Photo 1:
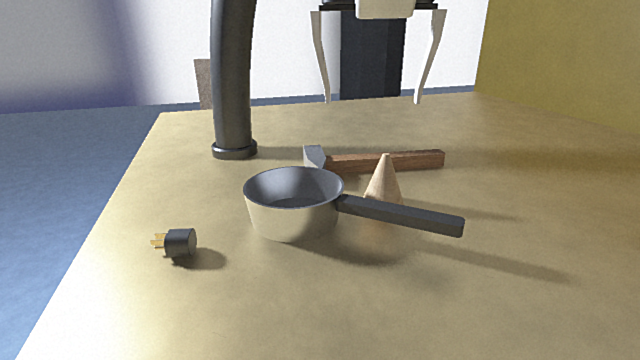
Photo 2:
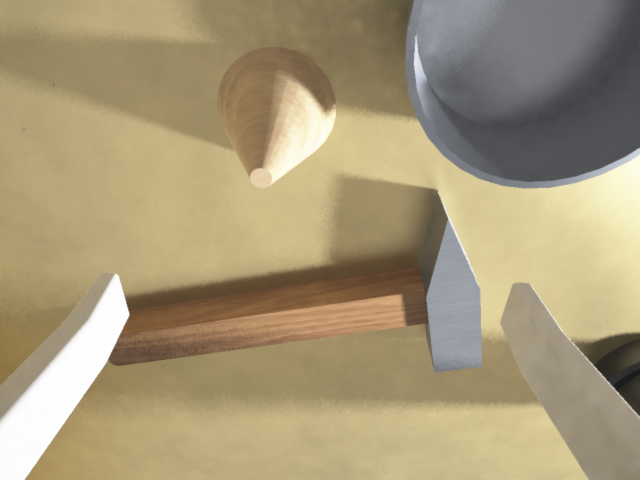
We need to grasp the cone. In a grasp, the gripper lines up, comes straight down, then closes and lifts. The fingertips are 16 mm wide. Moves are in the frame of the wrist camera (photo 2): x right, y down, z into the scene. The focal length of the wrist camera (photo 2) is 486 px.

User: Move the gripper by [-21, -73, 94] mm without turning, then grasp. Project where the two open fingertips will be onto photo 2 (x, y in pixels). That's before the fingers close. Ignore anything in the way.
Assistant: [160, 118] and [385, 123]

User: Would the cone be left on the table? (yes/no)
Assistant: no

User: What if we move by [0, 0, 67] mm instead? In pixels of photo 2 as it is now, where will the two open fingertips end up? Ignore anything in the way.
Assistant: [189, 277] and [444, 283]

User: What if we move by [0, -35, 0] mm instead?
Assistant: [123, 169] and [505, 178]
